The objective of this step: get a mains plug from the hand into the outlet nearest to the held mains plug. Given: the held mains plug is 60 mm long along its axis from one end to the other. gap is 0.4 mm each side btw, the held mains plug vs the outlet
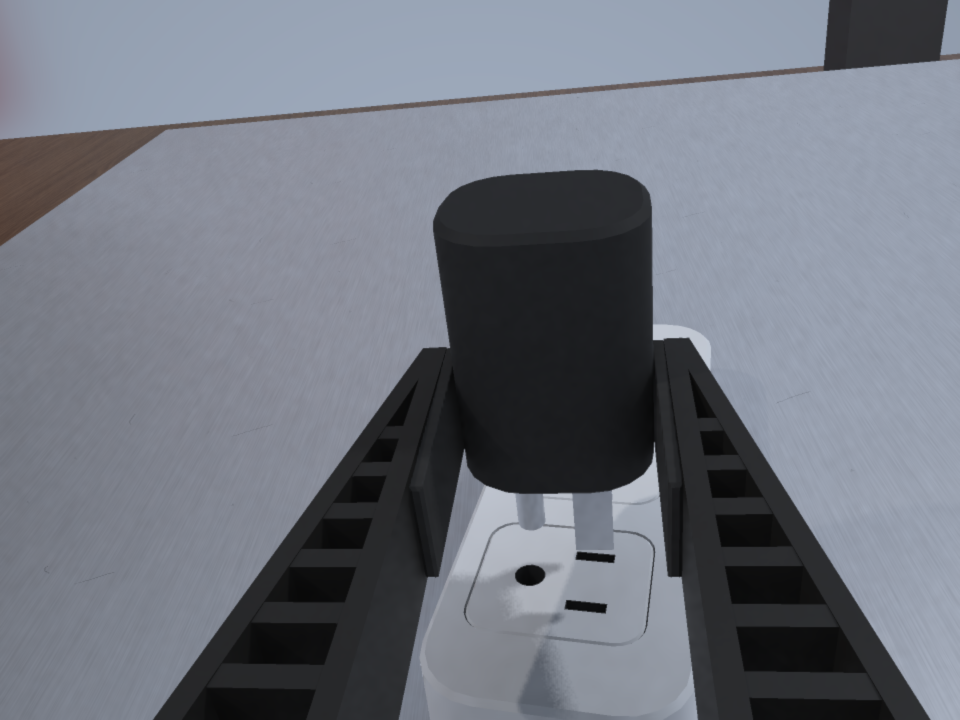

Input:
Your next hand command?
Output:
Swing the mains plug's top 3° away from the camera, pivoting on its tip. Roll it 8° clockwise, as seen from its top. Move the mains plug 1 mm left and 2 mm toward the camera. Then guide it straight in.
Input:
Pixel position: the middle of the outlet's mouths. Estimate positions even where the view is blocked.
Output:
(562, 578)
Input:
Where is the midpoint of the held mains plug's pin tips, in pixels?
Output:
(565, 523)
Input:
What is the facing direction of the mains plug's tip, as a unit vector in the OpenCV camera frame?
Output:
[0.11, 0.85, 0.51]
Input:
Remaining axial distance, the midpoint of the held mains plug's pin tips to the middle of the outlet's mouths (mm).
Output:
11 mm
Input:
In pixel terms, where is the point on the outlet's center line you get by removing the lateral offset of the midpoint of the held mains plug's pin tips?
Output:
(559, 531)
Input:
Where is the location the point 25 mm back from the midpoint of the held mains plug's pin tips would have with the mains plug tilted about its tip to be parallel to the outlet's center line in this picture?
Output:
(557, 401)
